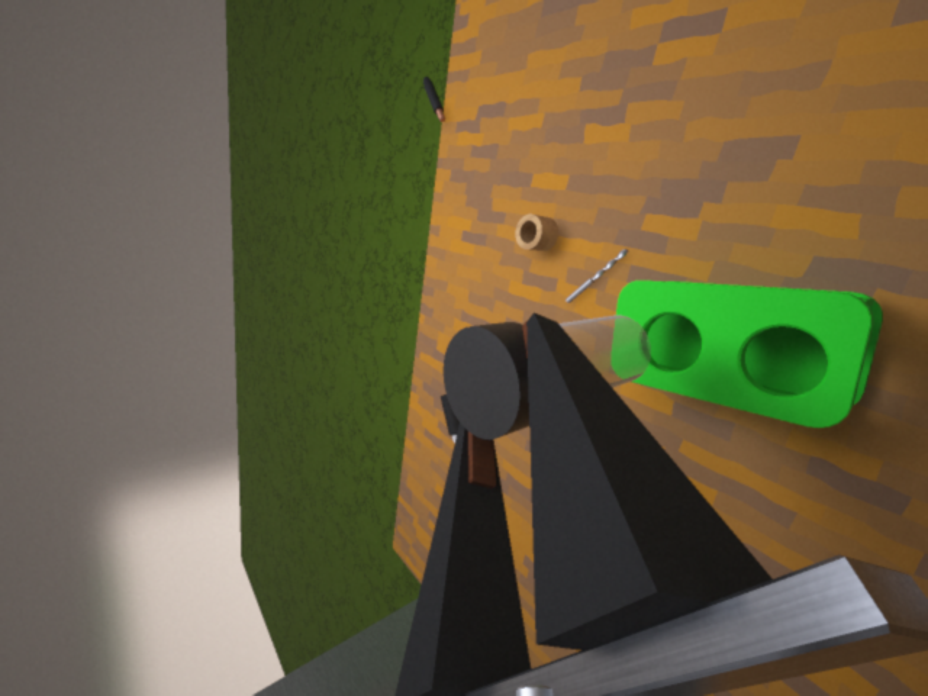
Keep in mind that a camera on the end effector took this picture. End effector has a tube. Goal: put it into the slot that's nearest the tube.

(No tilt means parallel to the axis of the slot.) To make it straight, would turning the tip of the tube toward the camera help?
No
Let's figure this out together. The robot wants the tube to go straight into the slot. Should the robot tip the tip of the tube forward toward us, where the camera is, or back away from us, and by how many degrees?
Back away from us, 2 degrees.
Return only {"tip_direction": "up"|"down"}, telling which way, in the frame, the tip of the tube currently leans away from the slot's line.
{"tip_direction": "up"}
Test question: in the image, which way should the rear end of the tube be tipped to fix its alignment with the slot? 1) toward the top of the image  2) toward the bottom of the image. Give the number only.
1
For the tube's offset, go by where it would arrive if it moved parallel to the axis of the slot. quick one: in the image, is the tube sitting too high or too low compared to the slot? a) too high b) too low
a
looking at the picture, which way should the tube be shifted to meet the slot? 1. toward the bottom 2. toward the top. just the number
1
